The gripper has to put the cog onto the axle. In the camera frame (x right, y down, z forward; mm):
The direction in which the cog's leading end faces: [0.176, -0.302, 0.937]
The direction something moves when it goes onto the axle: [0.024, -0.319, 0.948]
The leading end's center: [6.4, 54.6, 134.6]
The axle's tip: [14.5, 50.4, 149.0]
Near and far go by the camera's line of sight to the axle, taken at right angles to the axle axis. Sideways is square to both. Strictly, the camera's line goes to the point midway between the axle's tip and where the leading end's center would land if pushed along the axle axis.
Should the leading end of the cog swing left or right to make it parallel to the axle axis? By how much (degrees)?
left, 9°
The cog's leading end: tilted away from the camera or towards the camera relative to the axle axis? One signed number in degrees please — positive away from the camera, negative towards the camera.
1
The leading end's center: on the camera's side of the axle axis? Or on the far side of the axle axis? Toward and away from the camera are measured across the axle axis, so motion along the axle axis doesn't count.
camera's side
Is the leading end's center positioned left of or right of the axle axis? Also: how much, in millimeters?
left, 7.7 mm
